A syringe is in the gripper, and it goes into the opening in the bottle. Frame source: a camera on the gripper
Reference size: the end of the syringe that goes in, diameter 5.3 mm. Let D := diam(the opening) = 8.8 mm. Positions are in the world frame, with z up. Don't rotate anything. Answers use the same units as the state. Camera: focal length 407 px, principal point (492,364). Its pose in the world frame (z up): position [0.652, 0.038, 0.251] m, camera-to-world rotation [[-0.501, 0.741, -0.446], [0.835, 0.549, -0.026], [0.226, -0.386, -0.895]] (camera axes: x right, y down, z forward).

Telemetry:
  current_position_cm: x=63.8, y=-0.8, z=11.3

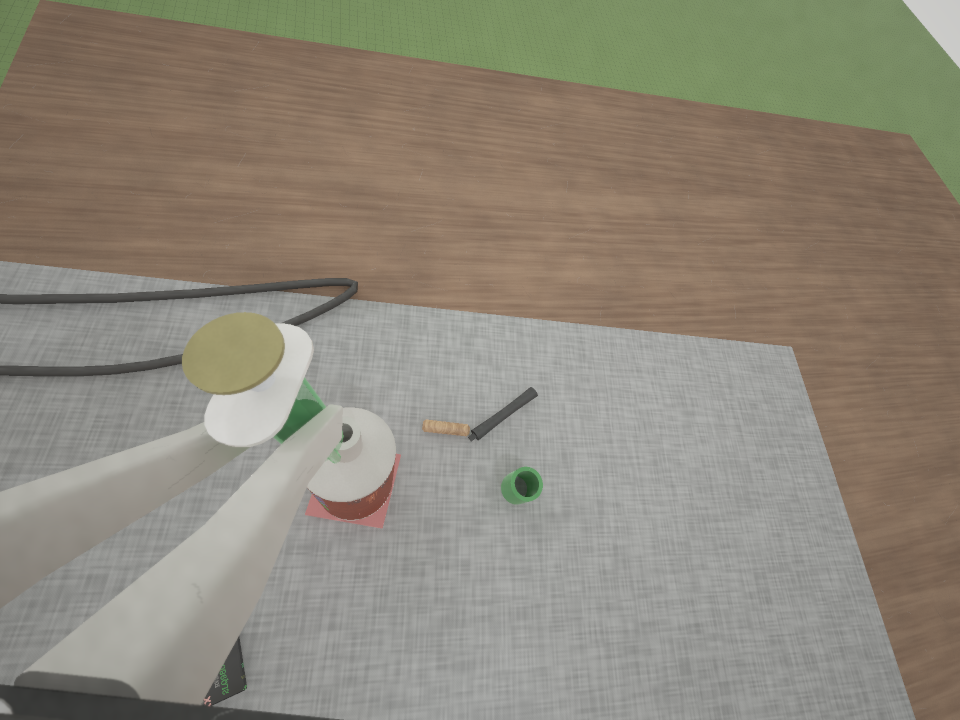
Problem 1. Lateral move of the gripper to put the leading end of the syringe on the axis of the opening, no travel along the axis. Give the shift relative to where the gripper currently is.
x=-1.0, y=-0.5, z=-0.1
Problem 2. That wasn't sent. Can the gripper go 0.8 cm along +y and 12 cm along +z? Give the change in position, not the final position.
x=0.0, y=0.8, z=12.0
